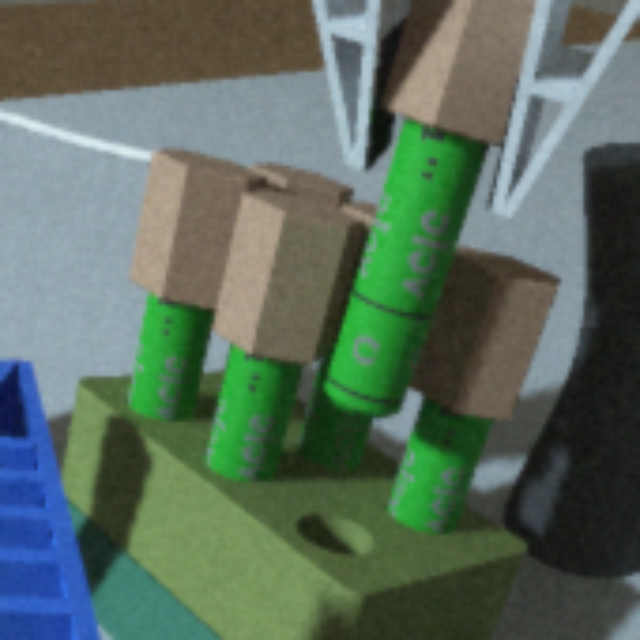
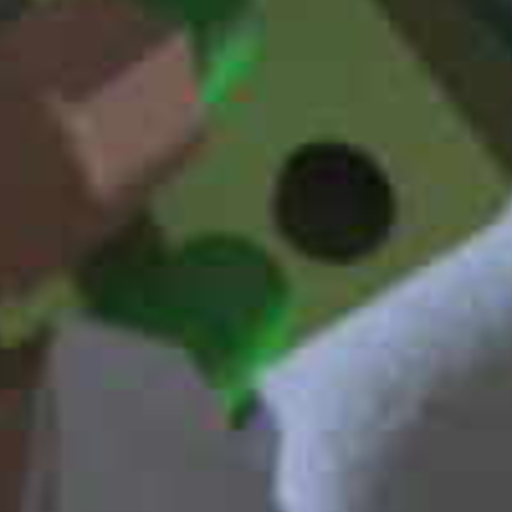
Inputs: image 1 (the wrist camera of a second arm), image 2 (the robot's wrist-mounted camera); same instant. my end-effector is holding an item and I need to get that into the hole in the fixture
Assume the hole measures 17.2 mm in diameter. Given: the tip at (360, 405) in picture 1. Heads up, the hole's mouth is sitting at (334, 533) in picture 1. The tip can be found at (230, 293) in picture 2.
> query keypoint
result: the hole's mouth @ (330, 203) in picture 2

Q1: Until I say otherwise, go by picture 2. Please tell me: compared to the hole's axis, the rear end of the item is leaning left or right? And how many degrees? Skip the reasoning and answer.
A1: 0°
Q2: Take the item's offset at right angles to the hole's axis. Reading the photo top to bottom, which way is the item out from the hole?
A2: Toward the bottom
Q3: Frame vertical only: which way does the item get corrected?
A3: Toward the top
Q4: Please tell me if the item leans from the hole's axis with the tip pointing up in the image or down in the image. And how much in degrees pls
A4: Down, 1°
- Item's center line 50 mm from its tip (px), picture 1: (438, 160)
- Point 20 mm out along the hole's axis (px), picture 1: (360, 449)
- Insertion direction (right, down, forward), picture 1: [-0.26, 0.88, 0.40]
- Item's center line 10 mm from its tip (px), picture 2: (202, 326)
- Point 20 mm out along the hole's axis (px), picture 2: (285, 260)
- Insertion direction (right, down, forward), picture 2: [0.39, -0.39, 0.83]
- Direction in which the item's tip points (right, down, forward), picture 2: [0.38, -0.38, 0.84]
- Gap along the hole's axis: 27.8 mm
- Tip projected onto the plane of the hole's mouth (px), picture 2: (297, 212)
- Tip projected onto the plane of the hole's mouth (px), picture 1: (326, 522)
